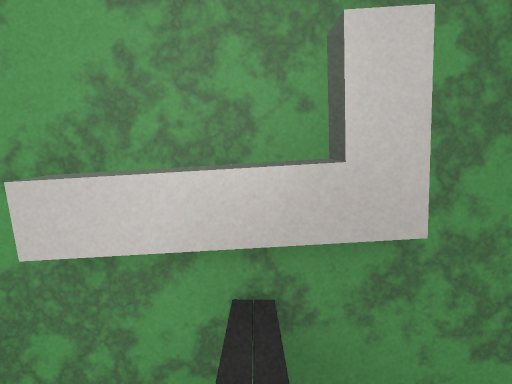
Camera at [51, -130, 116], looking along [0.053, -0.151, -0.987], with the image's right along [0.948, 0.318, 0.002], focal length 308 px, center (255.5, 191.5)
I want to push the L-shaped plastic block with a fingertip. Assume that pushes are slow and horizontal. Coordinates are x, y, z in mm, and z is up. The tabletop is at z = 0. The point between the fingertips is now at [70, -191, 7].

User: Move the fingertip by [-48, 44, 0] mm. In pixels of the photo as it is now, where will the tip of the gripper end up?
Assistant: [163, 163]

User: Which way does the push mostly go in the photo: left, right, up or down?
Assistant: up

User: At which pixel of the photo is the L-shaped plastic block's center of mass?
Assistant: [258, 177]

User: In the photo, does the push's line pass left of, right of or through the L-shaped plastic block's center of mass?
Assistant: Left of it

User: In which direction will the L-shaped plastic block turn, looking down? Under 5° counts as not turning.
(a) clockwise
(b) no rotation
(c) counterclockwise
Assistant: a

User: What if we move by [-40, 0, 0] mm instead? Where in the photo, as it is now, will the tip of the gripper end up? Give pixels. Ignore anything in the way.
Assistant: [151, 281]
